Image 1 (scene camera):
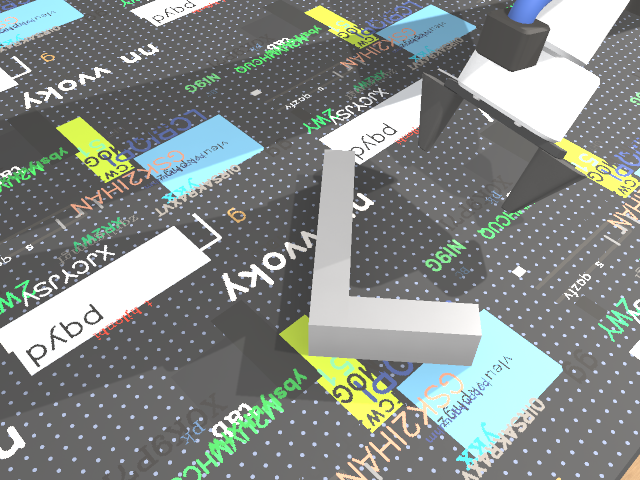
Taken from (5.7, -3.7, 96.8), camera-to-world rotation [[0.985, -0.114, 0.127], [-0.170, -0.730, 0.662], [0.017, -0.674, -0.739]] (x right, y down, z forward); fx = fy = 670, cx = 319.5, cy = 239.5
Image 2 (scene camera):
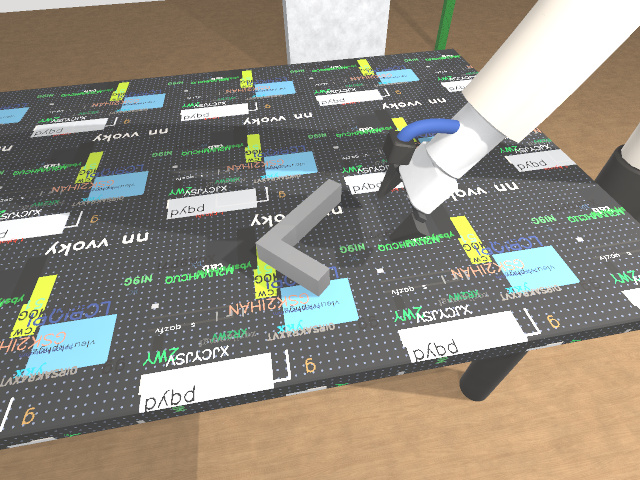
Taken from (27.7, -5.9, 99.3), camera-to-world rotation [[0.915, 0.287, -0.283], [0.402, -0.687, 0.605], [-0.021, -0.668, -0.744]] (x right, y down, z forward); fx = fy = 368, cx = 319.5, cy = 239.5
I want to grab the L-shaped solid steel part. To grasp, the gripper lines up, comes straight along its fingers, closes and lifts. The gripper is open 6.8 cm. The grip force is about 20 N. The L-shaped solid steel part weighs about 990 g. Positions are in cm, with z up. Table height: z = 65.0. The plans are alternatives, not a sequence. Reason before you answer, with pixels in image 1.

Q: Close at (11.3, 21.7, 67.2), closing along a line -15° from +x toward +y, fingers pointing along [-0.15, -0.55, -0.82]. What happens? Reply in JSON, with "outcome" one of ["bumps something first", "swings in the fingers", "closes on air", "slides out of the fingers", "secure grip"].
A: Open fingertips: (272, 249) and (388, 258)
Their height above the table: 2.2 cm
Way in: clear.
The fingers overlap it by 1.2 cm from their tips.
Width at the pads: 2.0 cm
Once gripped, the pads press on it head-on.
Weight: about 990 g
Center of mass: (357, 270)
The pads can hold that.
Answer: {"outcome": "secure grip"}

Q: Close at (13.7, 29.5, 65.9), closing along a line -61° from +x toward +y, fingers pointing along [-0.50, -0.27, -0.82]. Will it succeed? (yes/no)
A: Open fingertips: (313, 150) and (377, 204)
Their height above the table: 0.9 cm
Way in: clear.
The fingers overlap it by 1.4 cm from their tips.
They meet a corner or a slope.
That's too steep for friction to hold.
Answer: no

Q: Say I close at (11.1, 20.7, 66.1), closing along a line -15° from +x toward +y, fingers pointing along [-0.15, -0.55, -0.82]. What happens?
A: Open fingertips: (273, 272) and (388, 281)
Their height above the table: 1.1 cm
Way in: clear.
The fingers overlap it by 2.4 cm from their tips.
Width at the pads: 2.0 cm
Once gripped, the pads press on it head-on.
Weight: about 990 g
Center of mass: (357, 270)
The pads can hold that.
Answer: It's held firmly, and lifts cleanly.
